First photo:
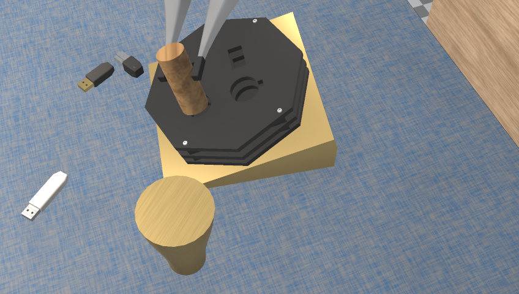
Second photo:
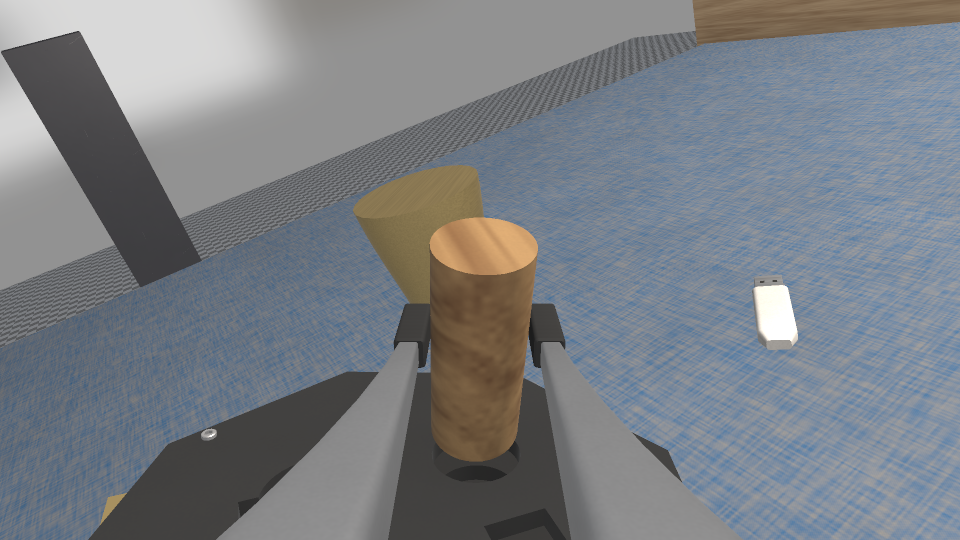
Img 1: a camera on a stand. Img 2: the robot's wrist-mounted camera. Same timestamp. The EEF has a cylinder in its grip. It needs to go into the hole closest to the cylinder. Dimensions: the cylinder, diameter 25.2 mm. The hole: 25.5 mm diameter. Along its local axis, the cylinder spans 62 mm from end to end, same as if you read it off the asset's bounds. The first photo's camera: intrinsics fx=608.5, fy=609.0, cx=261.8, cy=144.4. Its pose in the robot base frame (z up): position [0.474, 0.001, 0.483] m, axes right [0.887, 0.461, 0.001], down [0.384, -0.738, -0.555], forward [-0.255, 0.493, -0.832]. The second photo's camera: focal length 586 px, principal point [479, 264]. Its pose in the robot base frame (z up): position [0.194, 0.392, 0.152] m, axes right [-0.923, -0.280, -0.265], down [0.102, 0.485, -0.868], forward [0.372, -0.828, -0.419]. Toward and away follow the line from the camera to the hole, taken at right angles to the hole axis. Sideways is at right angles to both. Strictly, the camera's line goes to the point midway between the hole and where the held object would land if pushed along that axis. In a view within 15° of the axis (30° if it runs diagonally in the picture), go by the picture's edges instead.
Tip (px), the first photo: [195, 105]
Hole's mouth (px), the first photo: [198, 105]
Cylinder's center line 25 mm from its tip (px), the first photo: [185, 85]
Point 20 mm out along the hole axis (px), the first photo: [189, 93]
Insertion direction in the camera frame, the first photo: [0.28, 0.48, 0.83]
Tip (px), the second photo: [474, 425]
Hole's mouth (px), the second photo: [476, 452]
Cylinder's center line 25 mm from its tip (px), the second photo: [477, 362]
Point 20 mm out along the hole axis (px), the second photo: [475, 392]
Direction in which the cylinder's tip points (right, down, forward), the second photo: [-0.04, 0.83, 0.56]
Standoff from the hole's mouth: 6.1 mm
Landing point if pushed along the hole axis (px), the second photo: [474, 443]
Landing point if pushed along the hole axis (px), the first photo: [197, 109]
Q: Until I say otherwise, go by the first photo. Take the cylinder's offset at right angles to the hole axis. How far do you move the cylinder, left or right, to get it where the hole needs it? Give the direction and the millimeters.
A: 2.4 mm right
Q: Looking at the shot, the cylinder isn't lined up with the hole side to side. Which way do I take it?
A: Right
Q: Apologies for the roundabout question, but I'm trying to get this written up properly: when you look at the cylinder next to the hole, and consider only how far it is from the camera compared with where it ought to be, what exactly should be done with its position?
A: Move it farther from the camera
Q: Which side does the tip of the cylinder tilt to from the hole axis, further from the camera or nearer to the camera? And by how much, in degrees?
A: Nearer, 13°
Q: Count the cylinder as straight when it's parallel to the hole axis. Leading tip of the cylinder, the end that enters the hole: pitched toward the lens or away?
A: Toward the lens
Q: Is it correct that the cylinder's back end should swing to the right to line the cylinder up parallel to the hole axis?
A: No
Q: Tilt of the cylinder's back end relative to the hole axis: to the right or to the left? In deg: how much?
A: Right, 7°
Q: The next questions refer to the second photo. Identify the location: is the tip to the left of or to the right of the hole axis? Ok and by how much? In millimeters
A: Left, 0.5 mm
